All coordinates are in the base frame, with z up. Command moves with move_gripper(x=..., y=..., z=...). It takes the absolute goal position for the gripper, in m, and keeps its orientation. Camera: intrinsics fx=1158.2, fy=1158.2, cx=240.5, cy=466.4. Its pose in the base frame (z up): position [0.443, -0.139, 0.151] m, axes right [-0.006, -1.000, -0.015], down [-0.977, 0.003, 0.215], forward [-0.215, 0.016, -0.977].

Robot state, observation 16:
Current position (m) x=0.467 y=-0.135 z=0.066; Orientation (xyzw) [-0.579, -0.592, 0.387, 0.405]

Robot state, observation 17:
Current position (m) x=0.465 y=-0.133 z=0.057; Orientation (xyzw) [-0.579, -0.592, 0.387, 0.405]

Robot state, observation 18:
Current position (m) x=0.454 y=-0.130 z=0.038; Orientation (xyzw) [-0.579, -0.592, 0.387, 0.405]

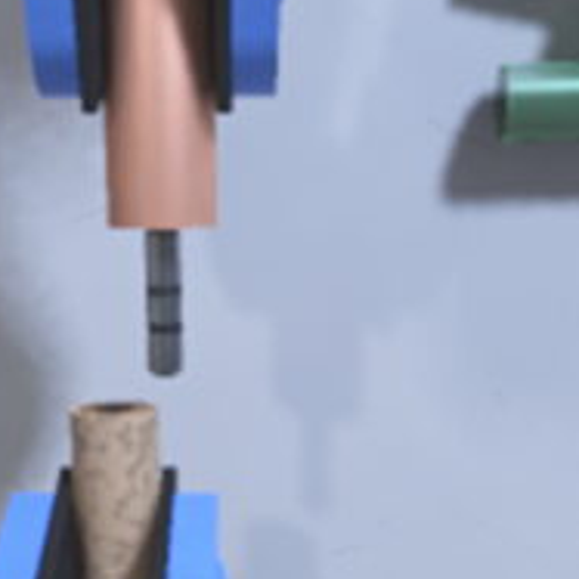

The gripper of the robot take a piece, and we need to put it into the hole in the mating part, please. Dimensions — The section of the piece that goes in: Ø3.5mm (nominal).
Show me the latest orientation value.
[-0.579, -0.592, 0.387, 0.405]
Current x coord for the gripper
0.454 m
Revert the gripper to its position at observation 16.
move_gripper(x=0.467, y=-0.135, z=0.066)
